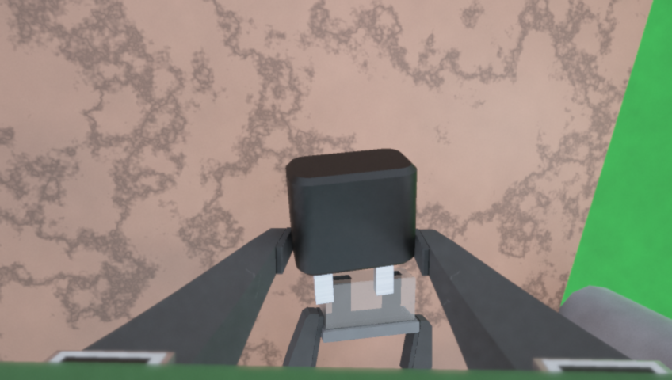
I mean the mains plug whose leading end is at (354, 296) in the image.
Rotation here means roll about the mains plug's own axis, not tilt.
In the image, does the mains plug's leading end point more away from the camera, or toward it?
Away

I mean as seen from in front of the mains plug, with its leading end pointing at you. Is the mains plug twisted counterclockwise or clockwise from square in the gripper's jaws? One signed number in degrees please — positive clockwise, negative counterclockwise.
12

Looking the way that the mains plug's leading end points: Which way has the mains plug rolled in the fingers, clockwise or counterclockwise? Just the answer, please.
Counterclockwise

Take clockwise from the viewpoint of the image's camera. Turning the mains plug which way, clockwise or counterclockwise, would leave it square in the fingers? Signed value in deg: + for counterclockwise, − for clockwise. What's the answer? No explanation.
-12

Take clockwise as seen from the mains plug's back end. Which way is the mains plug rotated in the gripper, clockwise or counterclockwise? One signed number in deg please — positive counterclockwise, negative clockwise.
12
